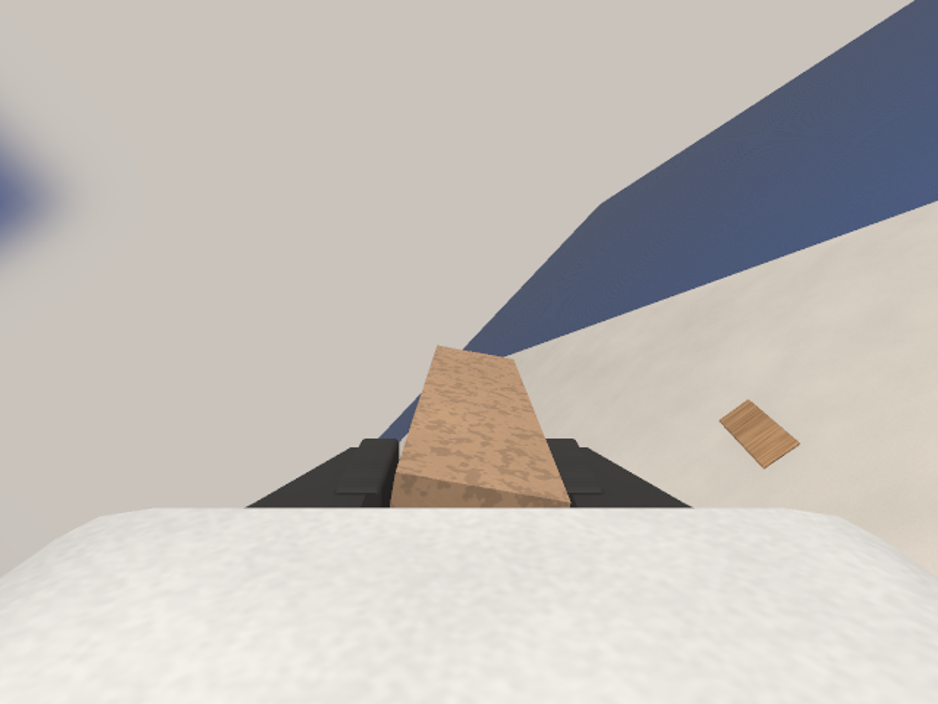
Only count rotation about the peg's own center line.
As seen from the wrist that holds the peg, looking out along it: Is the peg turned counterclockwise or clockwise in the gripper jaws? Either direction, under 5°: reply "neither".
clockwise
